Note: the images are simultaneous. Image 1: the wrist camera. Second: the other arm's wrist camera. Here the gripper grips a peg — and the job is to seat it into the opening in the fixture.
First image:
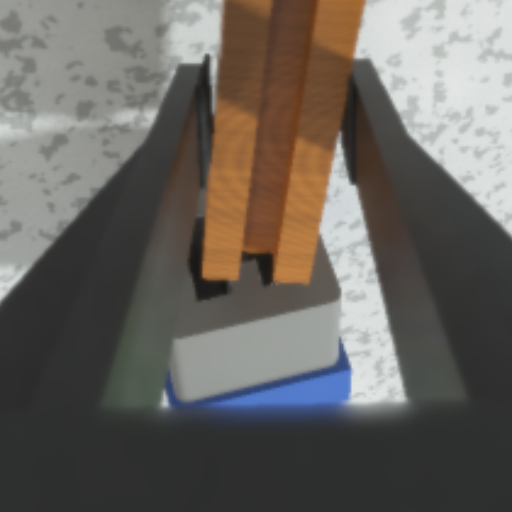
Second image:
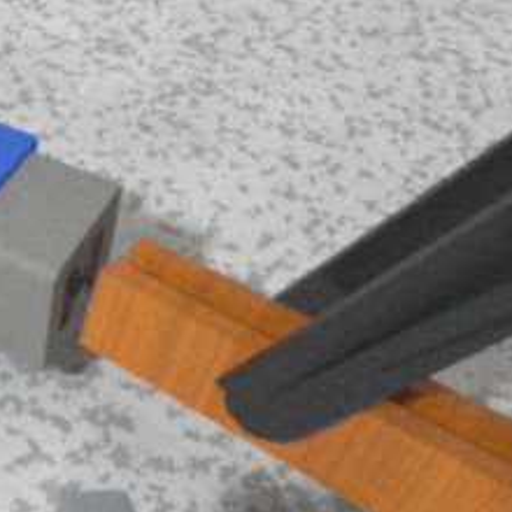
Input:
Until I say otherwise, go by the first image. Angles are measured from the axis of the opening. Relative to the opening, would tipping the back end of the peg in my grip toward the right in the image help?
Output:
No
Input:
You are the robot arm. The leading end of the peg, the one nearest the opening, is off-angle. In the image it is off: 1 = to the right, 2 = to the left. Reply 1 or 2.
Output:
2
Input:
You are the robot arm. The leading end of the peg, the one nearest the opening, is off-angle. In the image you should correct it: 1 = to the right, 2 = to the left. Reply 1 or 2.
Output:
1
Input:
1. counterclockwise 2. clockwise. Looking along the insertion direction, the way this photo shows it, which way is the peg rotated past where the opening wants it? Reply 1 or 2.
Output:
2
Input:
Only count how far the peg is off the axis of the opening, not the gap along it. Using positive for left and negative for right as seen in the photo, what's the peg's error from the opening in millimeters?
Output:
-3.7 mm
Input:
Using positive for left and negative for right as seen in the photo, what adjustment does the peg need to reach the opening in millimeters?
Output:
+3.7 mm
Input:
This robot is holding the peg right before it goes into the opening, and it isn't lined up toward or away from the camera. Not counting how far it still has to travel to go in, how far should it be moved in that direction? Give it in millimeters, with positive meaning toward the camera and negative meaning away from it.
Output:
-3.8 mm
